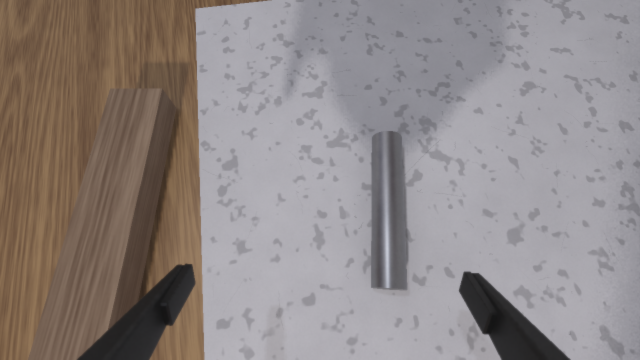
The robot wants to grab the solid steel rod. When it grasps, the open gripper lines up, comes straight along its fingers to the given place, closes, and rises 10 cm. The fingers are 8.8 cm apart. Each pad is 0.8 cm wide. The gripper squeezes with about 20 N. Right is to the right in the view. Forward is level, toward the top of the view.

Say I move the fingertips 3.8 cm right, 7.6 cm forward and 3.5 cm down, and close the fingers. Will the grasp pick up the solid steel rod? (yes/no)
no
